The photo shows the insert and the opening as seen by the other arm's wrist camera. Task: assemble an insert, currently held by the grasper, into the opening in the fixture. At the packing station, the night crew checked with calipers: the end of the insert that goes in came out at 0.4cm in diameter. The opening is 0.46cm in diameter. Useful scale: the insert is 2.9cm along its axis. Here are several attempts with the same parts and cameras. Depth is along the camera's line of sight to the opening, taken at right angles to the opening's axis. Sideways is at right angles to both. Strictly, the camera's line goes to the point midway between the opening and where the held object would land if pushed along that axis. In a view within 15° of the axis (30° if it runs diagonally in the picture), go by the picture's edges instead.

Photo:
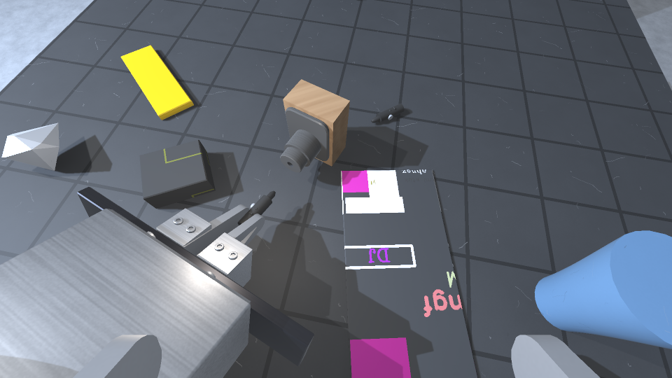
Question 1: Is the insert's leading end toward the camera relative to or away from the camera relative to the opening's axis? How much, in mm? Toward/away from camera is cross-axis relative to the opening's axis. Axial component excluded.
Away, 4.9 mm
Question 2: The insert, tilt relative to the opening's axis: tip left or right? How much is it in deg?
Right, 5°
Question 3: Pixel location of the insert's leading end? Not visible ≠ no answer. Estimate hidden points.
x=274, y=191

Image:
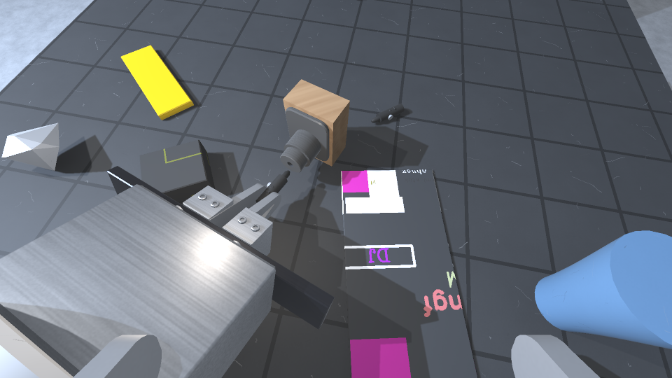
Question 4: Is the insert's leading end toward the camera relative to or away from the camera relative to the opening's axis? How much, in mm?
Away, 5.0 mm
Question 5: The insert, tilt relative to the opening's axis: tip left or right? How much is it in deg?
Right, 3°
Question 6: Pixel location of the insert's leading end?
x=288, y=171

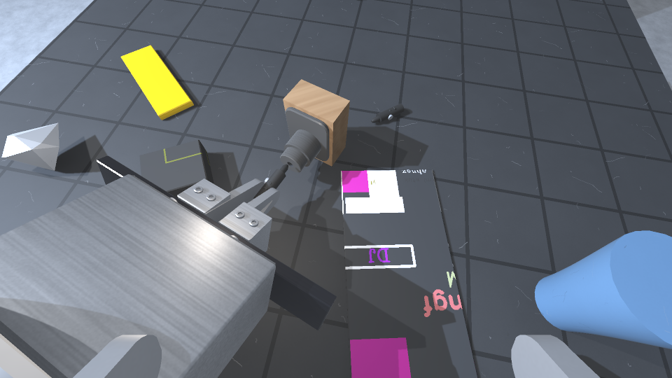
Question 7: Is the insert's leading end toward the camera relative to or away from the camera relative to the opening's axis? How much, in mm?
Toward, 2.6 mm
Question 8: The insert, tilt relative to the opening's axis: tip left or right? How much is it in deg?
0°
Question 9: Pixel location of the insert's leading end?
x=287, y=165

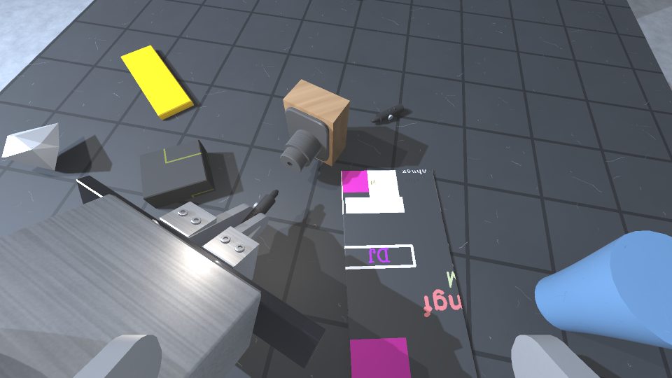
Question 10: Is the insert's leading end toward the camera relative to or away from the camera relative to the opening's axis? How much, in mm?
Away, 0.2 mm
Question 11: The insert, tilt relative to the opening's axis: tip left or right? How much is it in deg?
Right, 3°
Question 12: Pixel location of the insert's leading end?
x=277, y=190

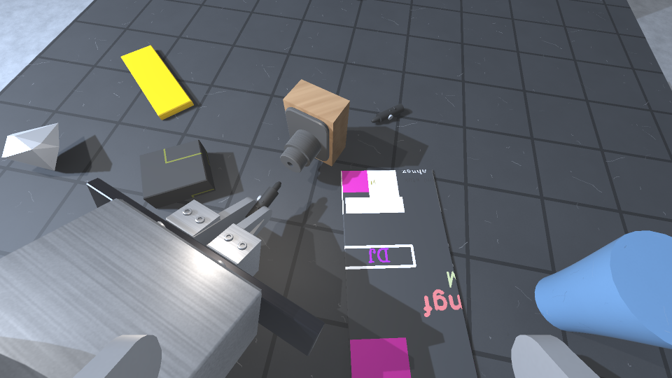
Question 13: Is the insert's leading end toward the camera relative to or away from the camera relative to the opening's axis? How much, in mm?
0.0 mm
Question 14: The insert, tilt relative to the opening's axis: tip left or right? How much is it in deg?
0°
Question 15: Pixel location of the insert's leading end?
x=280, y=182

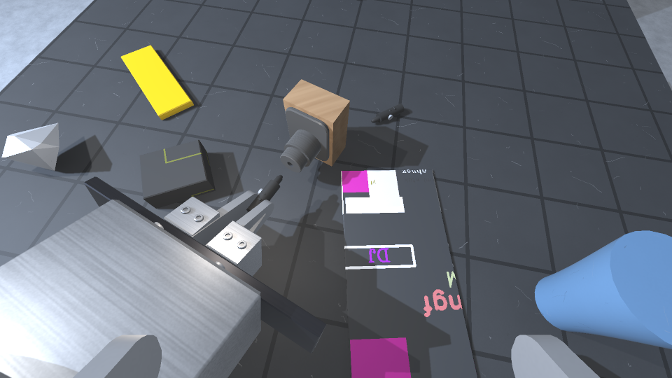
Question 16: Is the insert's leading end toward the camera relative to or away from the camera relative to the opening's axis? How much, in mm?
Toward, 4.0 mm
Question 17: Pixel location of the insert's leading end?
x=281, y=175

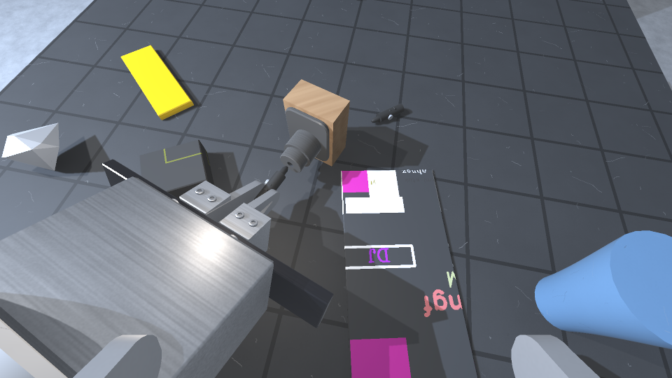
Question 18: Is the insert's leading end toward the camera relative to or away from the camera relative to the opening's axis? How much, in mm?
Away, 1.1 mm
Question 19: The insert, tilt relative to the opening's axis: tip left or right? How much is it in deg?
0°
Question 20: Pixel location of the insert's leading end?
x=286, y=166

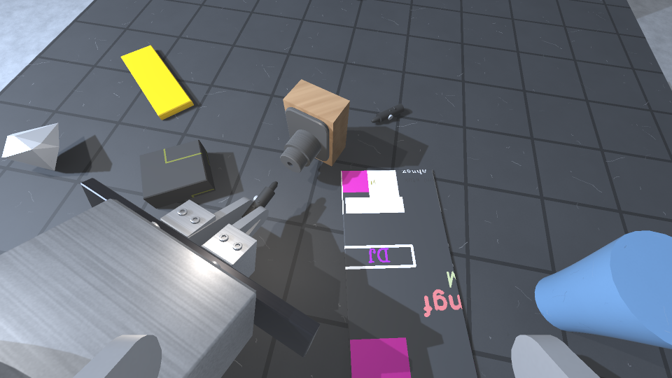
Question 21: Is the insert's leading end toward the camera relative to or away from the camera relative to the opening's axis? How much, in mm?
0.0 mm
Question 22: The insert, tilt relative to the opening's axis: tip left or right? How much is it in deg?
0°
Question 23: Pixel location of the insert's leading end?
x=276, y=182
